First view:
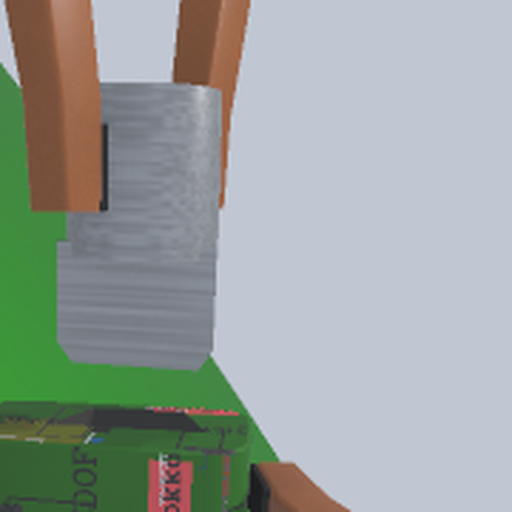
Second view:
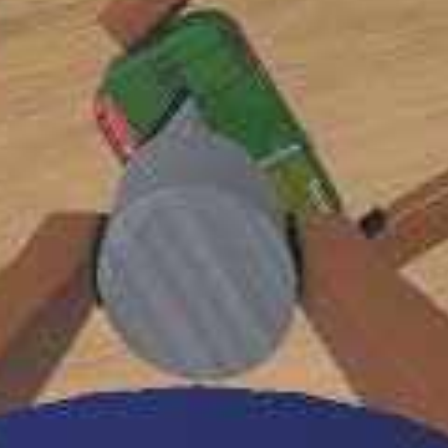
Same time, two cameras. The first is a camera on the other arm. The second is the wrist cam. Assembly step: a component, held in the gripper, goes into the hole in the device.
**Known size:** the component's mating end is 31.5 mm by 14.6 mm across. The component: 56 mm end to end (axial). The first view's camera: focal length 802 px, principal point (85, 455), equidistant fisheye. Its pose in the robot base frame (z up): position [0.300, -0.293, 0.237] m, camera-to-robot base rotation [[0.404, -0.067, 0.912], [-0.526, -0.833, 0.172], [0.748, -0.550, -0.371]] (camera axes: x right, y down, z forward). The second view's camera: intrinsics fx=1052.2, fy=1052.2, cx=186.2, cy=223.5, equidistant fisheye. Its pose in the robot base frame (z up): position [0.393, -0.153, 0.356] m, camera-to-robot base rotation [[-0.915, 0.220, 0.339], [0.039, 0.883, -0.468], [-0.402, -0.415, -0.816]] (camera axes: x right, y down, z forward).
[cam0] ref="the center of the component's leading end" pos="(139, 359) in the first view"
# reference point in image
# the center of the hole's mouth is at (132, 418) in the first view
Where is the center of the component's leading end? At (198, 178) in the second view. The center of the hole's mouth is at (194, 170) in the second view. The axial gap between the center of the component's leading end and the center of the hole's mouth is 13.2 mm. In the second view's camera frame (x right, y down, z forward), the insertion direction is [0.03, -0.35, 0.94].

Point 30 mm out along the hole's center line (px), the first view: (133, 278)

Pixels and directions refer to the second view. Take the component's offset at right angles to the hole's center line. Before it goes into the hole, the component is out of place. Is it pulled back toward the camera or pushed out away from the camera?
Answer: Pulled back

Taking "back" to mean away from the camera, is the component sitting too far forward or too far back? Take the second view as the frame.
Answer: too far forward
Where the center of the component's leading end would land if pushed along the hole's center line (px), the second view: (199, 158)
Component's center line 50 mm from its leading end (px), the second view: (197, 272)

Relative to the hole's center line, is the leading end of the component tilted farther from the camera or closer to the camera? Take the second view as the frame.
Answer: Farther
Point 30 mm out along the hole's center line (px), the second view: (191, 222)
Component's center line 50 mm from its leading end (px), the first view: (144, 116)
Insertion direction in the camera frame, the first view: [0.01, 0.95, 0.30]

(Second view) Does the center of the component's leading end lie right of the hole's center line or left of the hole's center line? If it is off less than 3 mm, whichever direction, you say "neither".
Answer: neither

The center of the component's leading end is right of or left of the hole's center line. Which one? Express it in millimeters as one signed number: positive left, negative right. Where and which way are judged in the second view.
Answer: -0.8
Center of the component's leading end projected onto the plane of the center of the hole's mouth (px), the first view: (138, 421)

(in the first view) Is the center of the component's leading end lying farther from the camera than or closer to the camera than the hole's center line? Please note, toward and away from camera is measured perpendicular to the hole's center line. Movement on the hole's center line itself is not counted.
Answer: Closer

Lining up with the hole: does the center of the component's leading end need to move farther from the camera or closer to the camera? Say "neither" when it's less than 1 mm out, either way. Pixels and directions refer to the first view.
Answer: Farther
